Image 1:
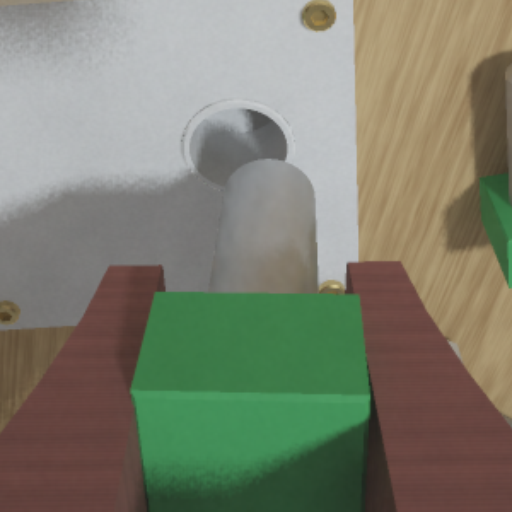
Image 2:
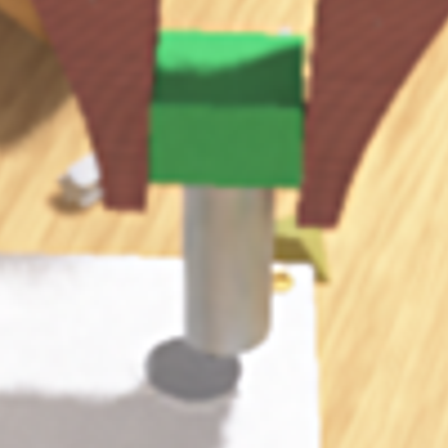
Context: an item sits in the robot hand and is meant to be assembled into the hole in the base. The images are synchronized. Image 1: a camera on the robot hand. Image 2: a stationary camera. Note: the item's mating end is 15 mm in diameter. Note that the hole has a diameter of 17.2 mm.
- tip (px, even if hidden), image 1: (269, 191)
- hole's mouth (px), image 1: (238, 149)
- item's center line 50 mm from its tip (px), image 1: (253, 468)

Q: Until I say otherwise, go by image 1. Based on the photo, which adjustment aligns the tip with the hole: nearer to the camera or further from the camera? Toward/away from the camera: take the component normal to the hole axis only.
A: nearer

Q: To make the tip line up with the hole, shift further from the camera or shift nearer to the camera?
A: nearer
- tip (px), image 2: (226, 339)

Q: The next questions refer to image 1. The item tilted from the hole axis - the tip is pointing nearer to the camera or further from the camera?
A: further

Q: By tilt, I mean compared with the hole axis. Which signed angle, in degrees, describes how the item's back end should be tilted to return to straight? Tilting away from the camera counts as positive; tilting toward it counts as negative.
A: +4°
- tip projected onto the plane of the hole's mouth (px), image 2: (223, 379)
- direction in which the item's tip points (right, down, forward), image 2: [-0.03, 0.77, 0.64]
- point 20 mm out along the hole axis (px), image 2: (199, 273)

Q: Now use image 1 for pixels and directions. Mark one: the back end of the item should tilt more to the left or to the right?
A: right

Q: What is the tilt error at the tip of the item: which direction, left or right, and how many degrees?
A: Right, 3°
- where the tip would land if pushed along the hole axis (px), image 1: (268, 160)
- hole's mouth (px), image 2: (193, 367)
